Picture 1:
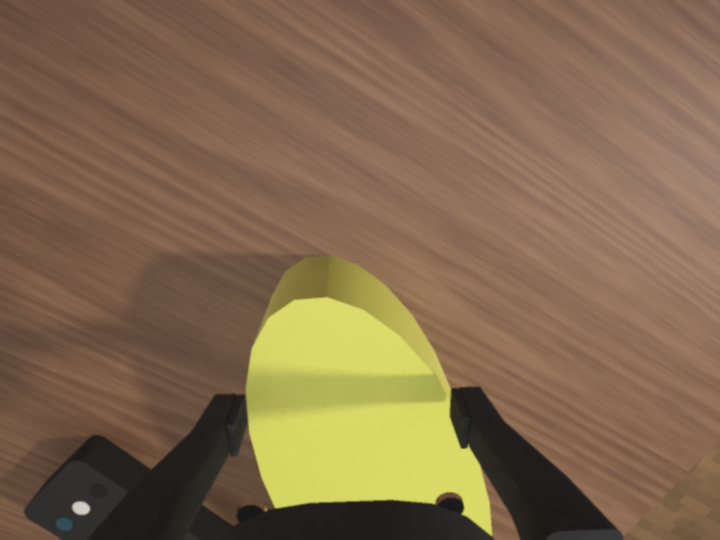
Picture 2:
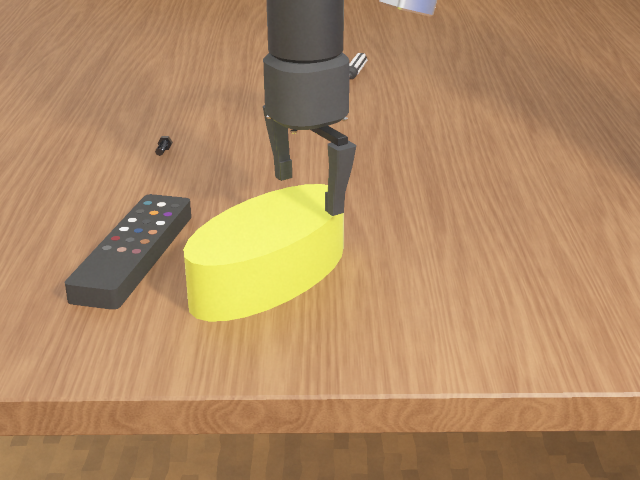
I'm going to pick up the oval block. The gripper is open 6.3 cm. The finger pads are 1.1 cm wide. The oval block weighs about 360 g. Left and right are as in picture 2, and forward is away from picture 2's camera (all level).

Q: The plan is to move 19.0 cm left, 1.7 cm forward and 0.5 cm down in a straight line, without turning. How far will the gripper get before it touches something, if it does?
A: All the way
